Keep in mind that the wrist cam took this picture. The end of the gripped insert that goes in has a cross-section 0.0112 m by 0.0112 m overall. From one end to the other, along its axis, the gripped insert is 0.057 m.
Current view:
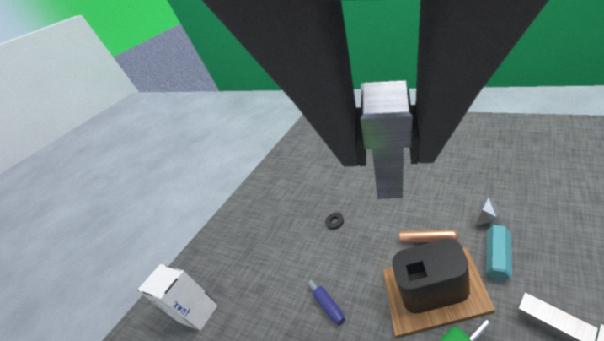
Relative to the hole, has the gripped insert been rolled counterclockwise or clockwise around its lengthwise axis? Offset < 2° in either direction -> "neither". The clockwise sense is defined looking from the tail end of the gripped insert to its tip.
clockwise
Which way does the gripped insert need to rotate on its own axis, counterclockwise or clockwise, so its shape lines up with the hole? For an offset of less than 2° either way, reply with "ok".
counterclockwise
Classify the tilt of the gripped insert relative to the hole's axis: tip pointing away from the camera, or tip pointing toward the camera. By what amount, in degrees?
16° away
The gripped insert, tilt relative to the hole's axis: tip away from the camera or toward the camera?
away
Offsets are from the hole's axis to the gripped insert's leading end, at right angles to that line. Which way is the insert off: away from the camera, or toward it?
toward
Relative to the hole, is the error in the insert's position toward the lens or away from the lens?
Toward the lens
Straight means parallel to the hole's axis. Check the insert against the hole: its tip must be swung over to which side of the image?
Right
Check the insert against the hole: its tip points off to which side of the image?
Left
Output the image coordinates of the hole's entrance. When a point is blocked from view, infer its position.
(416, 270)
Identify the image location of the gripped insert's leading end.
(389, 187)
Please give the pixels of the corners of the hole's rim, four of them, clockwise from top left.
(405, 264), (422, 260), (427, 276), (409, 281)
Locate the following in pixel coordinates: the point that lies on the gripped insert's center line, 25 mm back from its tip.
(388, 155)
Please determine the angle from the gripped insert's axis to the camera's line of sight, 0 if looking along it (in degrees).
30
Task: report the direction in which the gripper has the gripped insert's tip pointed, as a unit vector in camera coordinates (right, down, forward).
[0.06, 0.61, 0.79]
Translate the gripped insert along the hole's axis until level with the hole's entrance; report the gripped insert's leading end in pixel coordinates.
(416, 287)
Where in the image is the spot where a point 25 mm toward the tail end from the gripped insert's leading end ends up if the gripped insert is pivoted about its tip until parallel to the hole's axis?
(378, 145)
